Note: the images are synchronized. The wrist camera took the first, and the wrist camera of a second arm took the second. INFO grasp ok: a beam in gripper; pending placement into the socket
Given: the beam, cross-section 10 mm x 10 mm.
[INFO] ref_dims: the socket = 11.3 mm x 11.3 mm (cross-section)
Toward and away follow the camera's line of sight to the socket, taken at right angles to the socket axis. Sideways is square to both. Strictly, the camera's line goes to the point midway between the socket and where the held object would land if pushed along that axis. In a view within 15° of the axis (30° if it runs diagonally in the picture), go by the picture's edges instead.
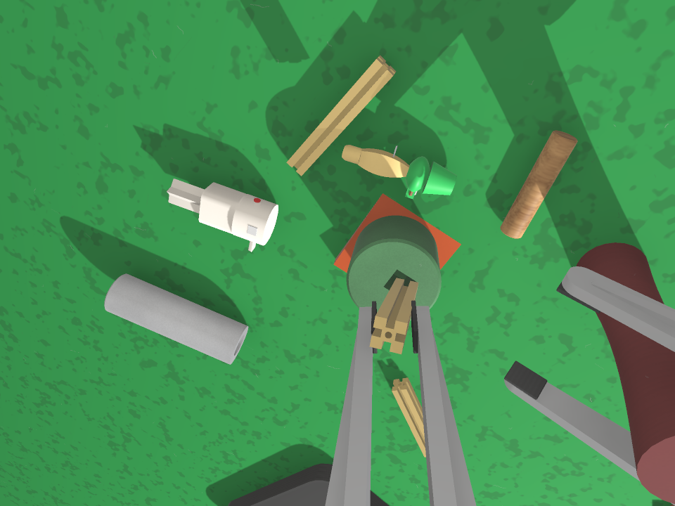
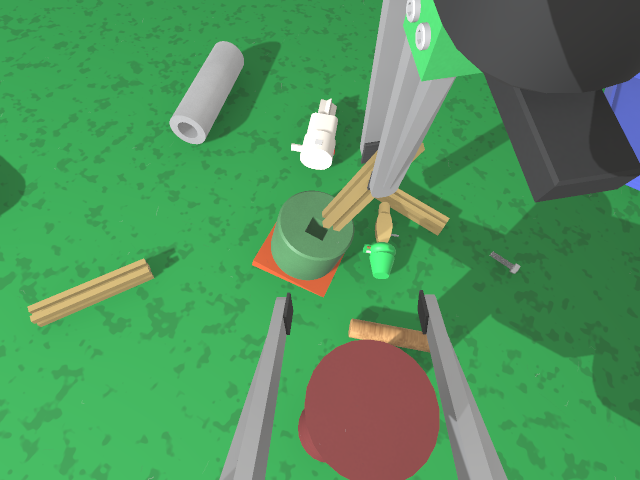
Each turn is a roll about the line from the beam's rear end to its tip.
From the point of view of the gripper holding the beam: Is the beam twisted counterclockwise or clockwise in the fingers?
clockwise
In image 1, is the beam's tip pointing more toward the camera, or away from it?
away
